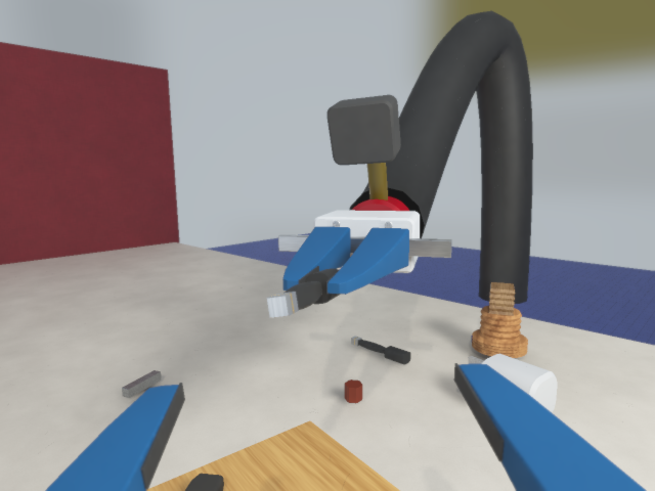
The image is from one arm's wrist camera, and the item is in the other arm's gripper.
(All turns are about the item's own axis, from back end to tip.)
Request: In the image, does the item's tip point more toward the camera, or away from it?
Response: toward
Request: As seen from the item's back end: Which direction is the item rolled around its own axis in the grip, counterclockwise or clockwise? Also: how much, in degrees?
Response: clockwise, 11 degrees
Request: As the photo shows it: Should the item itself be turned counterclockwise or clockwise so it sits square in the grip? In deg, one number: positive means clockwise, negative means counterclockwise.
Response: +11
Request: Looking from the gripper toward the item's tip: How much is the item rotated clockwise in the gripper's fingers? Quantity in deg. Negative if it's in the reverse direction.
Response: +11
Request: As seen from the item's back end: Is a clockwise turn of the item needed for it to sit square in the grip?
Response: no
